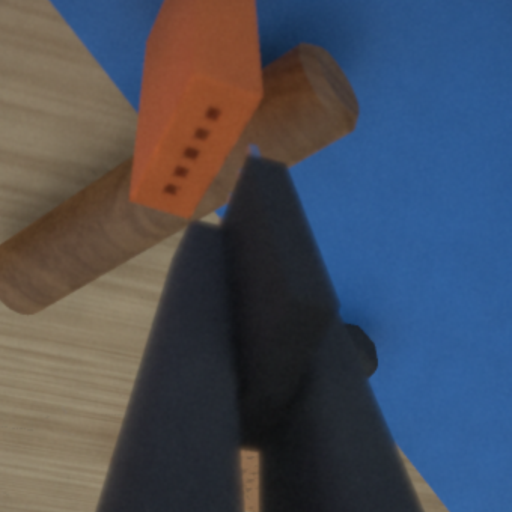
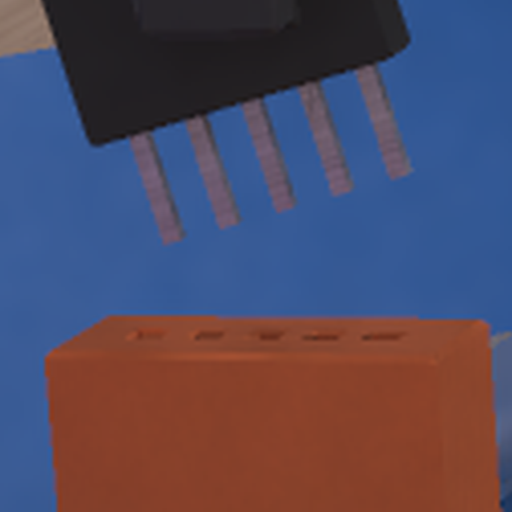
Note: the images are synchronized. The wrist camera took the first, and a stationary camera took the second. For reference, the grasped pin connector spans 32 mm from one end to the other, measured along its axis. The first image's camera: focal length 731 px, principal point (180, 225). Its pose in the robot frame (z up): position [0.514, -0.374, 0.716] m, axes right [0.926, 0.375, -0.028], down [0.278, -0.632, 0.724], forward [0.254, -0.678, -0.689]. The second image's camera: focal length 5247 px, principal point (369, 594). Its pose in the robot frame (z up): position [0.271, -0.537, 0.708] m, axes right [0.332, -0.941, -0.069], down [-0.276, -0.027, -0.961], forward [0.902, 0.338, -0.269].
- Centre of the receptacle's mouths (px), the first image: (191, 154)
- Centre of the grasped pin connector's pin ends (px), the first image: (232, 196)
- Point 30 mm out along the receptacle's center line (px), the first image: (186, 349)
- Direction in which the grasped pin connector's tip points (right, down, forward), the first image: [-0.06, -0.54, 0.84]
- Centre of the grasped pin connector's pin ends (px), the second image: (287, 208)
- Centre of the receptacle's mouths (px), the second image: (266, 334)
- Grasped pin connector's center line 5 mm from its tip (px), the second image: (259, 123)
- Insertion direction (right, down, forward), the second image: [0.07, 0.96, 0.27]
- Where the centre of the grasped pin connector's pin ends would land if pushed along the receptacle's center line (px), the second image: (294, 311)
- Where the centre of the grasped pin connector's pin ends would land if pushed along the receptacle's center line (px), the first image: (231, 165)
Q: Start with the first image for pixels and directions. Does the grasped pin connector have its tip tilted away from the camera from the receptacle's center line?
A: Yes
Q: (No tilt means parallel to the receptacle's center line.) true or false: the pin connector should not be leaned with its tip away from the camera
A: true
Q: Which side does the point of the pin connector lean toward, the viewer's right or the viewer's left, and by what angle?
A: The viewer's left, 5°
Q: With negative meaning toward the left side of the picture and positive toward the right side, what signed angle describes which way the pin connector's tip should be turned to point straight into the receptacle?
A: +5°
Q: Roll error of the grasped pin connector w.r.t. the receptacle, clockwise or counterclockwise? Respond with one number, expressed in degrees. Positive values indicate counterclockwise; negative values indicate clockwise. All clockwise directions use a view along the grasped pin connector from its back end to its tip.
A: 5
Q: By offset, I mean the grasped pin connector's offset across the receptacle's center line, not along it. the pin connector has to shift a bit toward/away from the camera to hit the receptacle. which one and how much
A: toward, 2 mm
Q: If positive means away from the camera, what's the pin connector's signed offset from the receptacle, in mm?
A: +2 mm
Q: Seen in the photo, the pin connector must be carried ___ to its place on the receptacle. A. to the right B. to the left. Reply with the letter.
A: B
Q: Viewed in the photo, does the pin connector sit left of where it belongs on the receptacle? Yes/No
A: No
